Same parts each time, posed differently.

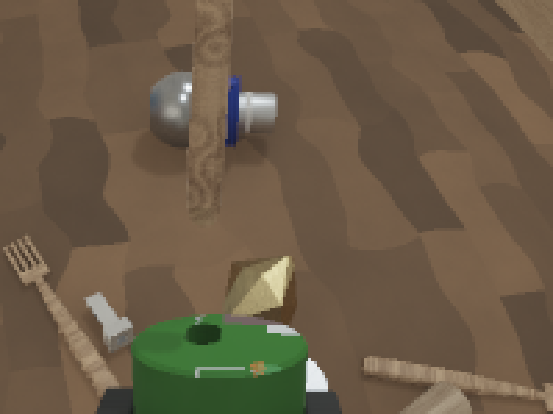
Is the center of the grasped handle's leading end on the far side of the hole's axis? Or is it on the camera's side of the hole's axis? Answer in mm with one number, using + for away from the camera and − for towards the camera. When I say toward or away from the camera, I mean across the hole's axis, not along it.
-7

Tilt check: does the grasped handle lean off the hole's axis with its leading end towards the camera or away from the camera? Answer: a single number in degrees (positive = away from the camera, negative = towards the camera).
-1

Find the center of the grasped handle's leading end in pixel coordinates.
(203, 223)

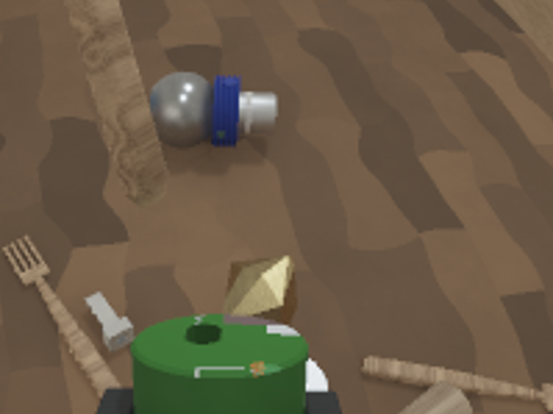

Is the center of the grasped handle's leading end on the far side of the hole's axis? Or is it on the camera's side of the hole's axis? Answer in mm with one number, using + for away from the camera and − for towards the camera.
8

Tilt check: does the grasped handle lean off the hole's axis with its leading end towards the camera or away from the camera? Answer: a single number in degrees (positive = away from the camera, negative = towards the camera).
10

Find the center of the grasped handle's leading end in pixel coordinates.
(151, 200)

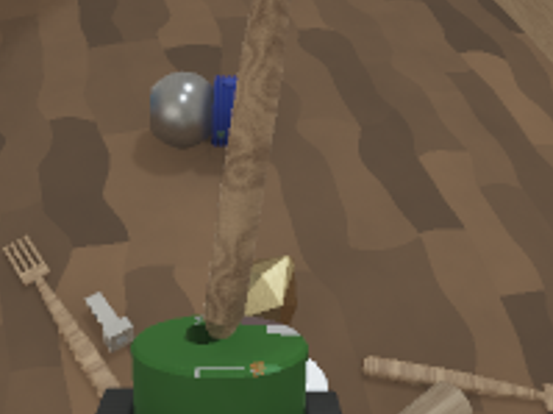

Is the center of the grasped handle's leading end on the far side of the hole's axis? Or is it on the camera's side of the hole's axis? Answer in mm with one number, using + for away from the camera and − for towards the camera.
-5

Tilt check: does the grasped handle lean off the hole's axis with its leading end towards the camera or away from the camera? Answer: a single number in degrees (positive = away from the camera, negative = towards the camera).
-1

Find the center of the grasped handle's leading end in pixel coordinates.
(221, 333)

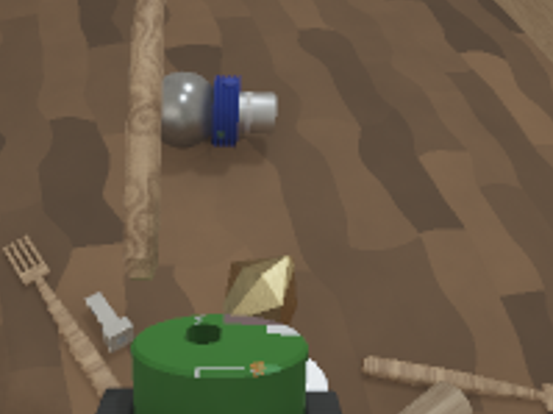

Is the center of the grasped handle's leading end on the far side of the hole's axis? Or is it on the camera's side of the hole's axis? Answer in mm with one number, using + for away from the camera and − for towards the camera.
2

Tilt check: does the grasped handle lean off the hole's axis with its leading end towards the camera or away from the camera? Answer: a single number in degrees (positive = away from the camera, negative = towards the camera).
-20

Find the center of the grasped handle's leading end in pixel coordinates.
(140, 279)

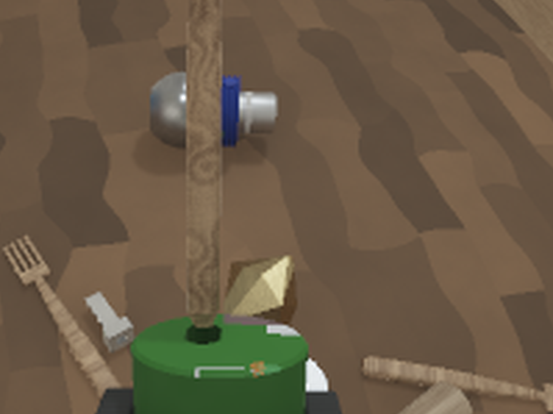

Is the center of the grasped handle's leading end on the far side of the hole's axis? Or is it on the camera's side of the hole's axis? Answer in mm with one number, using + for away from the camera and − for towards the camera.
0

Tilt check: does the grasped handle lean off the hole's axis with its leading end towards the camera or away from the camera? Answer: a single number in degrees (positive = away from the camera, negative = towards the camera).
0

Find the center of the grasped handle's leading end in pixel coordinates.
(203, 322)
